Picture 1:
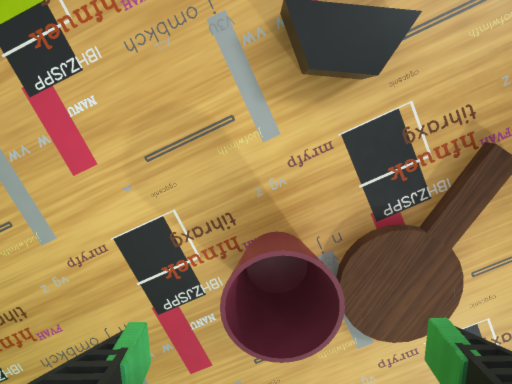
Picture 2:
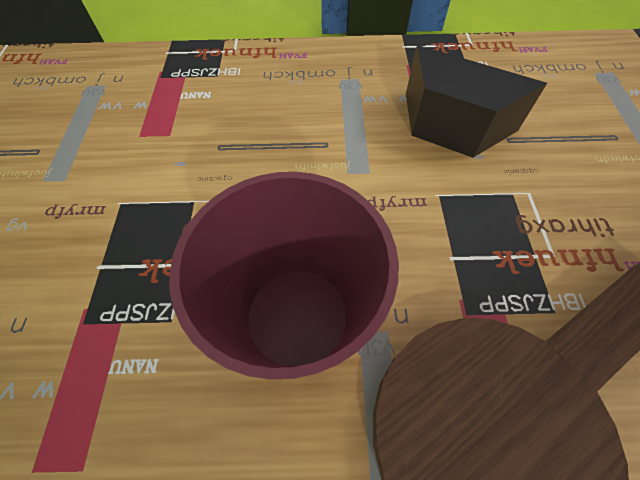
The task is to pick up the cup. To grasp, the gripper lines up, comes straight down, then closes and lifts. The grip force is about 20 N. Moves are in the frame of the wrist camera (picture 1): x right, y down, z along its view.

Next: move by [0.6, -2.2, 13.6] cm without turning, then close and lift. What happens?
It slips out as the fingers close.

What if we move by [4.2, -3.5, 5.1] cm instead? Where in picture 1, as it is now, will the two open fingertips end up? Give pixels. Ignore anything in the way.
[260, 234] and [461, 231]

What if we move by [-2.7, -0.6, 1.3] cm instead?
[94, 315] and [346, 312]

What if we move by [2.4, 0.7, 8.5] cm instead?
[230, 296] and [400, 294]

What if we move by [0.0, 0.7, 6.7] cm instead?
[184, 305] and [369, 303]

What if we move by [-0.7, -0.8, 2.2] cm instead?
[148, 303] and [385, 300]
